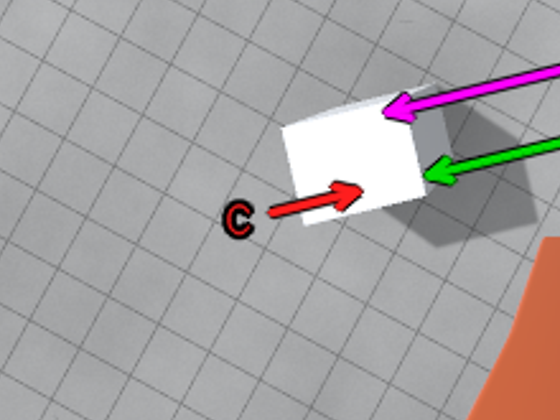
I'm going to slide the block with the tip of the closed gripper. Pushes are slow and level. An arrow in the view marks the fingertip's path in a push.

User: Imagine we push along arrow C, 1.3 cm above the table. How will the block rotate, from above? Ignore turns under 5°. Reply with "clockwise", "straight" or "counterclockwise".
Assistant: counterclockwise
